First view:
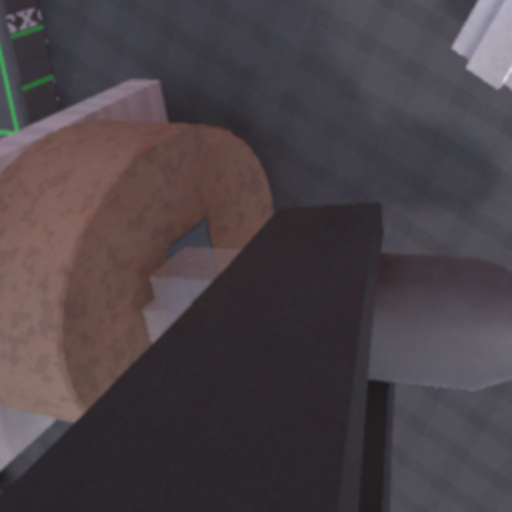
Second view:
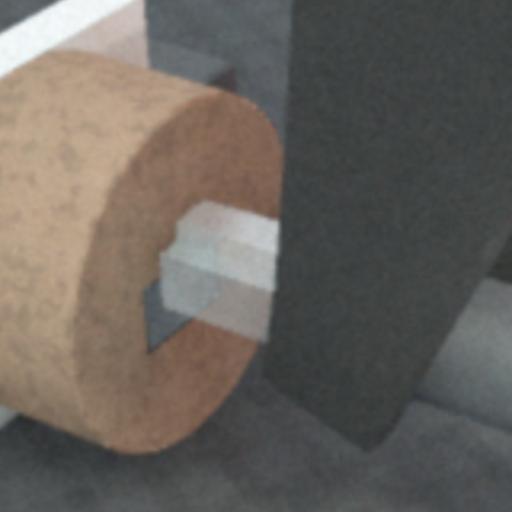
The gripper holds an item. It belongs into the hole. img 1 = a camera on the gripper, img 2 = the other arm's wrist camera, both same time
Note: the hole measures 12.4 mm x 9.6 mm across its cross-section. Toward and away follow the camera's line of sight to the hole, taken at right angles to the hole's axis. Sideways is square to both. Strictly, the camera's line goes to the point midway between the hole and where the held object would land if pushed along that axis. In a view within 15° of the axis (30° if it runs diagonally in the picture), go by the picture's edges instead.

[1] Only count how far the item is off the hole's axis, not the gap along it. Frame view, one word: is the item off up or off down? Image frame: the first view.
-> down

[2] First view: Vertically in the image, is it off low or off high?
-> Low

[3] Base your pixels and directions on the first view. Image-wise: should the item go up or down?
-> Up

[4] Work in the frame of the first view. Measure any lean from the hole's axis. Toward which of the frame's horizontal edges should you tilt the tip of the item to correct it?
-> Toward the top edge

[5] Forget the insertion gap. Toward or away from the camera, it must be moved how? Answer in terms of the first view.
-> Away from the camera

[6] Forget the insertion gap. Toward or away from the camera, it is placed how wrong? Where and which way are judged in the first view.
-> Too much toward the camera
